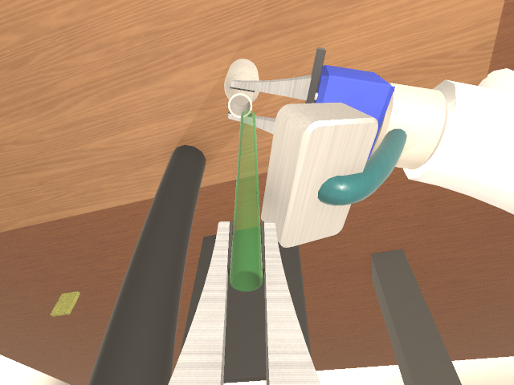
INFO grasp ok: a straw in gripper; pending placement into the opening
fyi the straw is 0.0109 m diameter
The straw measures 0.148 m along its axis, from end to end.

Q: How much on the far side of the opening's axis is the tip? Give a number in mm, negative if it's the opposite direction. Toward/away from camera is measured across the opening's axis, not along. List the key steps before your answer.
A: Tip at [248, 117], opening at [240, 105]
Gap along the axis ≈ 11.7 mm
Pushed straight in, it lands at [248, 112]
Its miss has a component of 6.0 px away from the camera
Scale that way ≈ 1.31 px/mm
Offset = 6.0 / 1.31 = 4.6 mm
Answer: 4.6

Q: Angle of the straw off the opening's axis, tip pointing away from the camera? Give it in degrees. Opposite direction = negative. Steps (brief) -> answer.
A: Tip at [248, 117]
50 mm back along its center line: [247, 147]
If it were straight, that would be at [248, 142]
The difference has a component of 5.2 px away from the camera
At about 1.58 px/mm, that's 5.2 / 1.58 = 3.3 mm
Its back end leans asin(3.3 / 50) = 4° that way, so its tip points toward the camera
Answer: -4

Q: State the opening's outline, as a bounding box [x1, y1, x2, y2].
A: [230, 95, 250, 116]

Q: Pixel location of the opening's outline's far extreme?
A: [239, 116]

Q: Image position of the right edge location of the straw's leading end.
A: [255, 117]

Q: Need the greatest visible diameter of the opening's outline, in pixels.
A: 21 px

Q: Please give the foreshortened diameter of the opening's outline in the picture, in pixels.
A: 20 px

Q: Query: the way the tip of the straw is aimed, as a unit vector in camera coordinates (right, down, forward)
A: [-0.02, -0.60, 0.80]

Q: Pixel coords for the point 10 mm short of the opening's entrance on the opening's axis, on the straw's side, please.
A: [239, 109]

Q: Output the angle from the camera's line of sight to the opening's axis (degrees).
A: 15°

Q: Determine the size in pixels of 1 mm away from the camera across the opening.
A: 1.3

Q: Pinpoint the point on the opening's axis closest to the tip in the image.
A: [239, 110]

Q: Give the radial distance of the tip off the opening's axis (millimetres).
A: 7.8 mm
